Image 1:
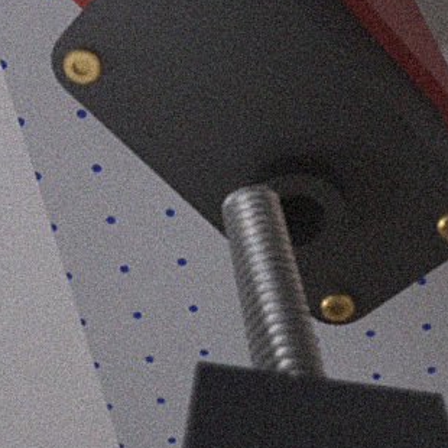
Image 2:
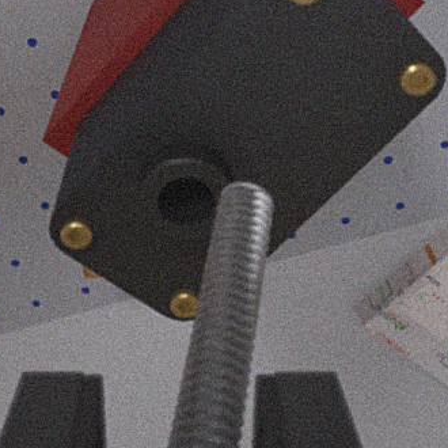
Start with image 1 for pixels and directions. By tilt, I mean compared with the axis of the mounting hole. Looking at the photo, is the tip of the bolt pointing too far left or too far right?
It's pointing too far left.
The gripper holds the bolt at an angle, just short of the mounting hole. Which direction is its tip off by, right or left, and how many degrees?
Left, 14 degrees
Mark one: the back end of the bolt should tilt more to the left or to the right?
left
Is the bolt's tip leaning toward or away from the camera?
It's leaning toward the camera.
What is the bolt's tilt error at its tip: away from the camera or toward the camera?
The tip is off by 15° toward the camera.
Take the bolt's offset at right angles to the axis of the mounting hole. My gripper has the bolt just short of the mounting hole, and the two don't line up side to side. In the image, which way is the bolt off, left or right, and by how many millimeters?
Left, 6.8 mm
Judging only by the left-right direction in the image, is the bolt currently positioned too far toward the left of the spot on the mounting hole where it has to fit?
Yes
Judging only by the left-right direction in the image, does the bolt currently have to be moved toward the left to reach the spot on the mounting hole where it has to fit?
No
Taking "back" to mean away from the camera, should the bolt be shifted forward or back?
back
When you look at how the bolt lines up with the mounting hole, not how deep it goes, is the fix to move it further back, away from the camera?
Yes
